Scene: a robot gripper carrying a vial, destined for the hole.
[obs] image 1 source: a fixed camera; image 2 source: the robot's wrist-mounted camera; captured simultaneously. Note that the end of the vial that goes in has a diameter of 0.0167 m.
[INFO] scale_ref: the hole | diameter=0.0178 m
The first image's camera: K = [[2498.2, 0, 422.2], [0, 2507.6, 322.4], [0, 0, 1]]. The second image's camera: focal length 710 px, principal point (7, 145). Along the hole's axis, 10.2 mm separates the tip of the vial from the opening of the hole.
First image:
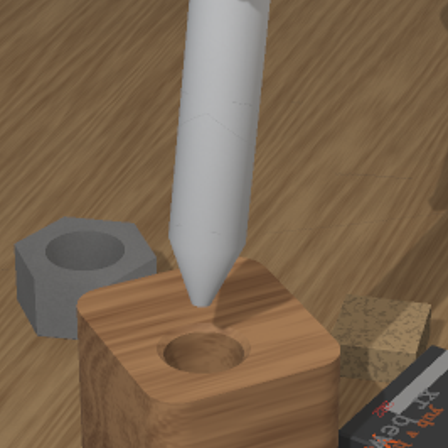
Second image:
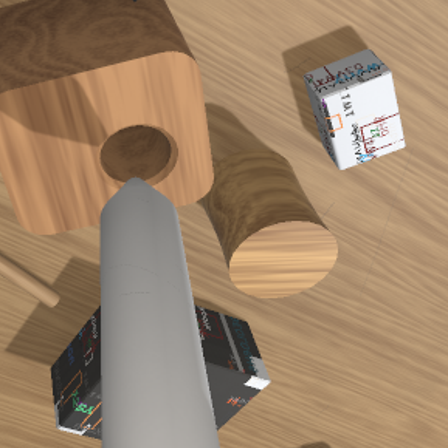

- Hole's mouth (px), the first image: (203, 347)
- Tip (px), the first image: (201, 303)
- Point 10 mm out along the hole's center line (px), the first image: (203, 309)
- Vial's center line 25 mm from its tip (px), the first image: (211, 195)
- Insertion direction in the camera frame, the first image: [-0.04, 0.85, 0.53]
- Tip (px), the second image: (135, 184)
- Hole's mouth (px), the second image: (136, 158)
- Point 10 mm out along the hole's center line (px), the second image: (143, 183)
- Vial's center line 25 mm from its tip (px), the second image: (141, 248)
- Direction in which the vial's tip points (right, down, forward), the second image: [0.11, -0.47, 0.87]
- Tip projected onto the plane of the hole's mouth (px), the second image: (127, 159)
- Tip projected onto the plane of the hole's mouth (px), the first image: (201, 343)
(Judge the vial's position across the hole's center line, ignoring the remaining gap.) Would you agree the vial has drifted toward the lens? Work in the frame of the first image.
No
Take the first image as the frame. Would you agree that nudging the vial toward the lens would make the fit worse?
No
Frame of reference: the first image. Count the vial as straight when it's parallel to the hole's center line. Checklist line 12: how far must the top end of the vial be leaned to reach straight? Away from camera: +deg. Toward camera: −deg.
-9°
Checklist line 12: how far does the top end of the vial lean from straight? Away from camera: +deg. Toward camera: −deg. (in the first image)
9°
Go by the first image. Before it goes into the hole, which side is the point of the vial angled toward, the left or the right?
It's angled toward the left.
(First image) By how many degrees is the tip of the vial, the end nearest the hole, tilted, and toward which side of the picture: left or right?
5° to the left
